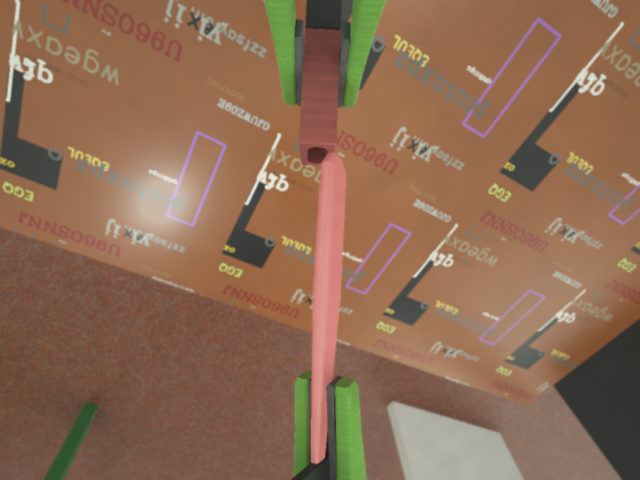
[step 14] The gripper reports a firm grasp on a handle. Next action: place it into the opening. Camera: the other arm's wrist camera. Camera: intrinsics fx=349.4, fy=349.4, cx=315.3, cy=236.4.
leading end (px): (334, 158)
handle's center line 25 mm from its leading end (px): (330, 236)
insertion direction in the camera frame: [0.04, -0.99, 0.14]
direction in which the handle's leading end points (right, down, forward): [0.06, -0.97, 0.21]

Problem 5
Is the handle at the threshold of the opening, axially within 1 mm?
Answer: yes
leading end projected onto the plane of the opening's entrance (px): (334, 156)
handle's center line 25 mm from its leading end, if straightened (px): (331, 237)

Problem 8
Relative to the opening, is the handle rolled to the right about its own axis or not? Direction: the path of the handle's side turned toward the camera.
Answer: no

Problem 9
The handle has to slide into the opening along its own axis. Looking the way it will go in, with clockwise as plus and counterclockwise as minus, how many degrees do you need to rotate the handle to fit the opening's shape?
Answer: +25°

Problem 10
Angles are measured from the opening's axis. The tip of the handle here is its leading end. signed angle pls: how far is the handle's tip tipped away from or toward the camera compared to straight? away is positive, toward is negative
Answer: +4°

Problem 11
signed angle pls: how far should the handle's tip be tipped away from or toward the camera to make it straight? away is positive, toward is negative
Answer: -4°

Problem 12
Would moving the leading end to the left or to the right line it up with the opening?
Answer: left

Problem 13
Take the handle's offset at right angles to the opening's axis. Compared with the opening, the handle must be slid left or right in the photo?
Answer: Left

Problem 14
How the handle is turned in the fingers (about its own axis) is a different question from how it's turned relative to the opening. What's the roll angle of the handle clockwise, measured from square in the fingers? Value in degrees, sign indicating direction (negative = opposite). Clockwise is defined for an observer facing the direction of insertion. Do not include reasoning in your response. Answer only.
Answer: 4

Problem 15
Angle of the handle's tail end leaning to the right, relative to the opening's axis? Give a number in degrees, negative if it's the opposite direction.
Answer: -1

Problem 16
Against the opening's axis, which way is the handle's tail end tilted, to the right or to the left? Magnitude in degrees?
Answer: 1° left
